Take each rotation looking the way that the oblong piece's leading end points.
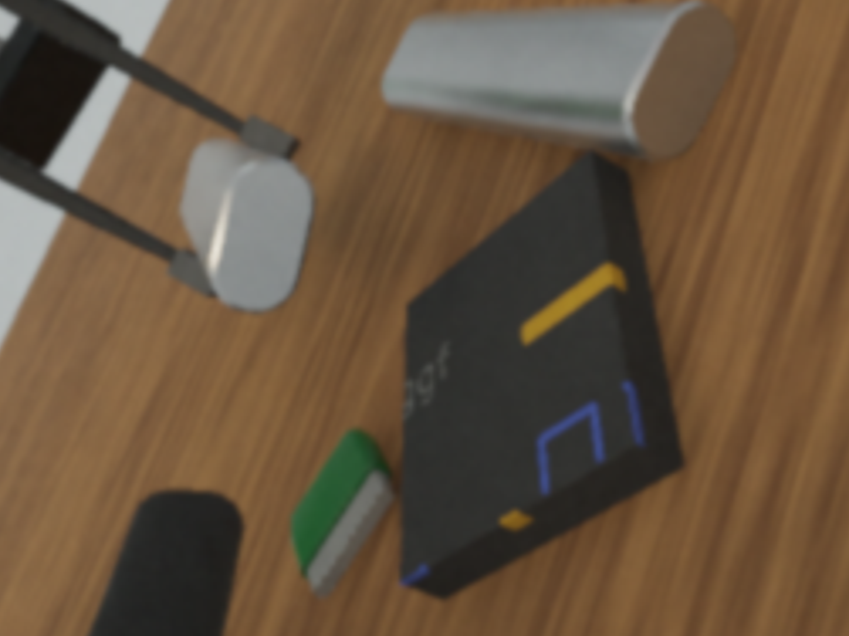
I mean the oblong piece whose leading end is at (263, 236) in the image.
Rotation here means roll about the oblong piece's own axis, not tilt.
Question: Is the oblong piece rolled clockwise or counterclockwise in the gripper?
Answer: Clockwise
